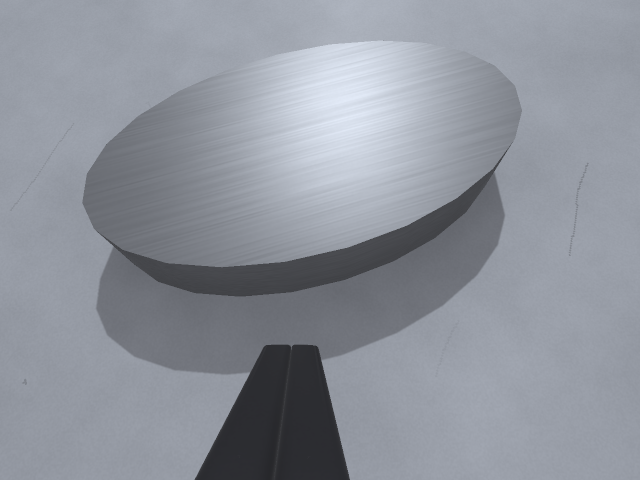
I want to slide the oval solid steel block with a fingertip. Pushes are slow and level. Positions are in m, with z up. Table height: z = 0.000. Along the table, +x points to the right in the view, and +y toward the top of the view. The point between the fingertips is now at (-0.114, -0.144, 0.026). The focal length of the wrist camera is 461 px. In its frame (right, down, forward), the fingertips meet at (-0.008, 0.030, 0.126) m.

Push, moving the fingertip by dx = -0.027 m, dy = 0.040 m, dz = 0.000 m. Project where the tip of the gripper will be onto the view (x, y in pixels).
(208, 216)

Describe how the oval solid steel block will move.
It slides, and turns clockwise by about 15° (seen from above).
